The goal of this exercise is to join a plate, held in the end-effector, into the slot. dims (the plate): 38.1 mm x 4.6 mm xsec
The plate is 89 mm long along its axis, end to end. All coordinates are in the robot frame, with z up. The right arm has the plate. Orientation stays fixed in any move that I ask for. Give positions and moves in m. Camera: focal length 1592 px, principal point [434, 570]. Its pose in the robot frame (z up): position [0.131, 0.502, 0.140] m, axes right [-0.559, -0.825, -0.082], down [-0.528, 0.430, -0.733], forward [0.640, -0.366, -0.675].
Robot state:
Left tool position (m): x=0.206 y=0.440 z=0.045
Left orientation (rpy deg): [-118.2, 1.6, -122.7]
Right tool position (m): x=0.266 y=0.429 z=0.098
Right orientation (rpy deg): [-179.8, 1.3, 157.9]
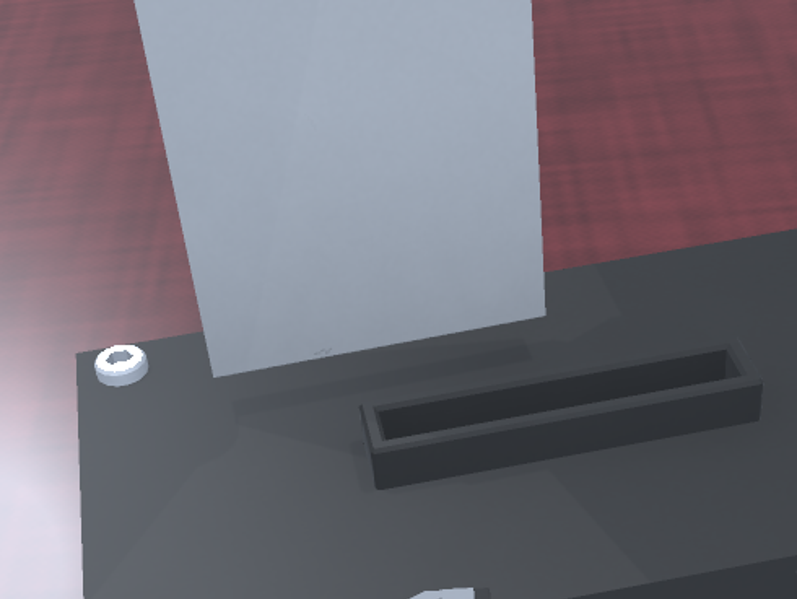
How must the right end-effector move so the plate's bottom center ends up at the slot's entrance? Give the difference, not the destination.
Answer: x=-0.021 y=-0.010 z=0.000
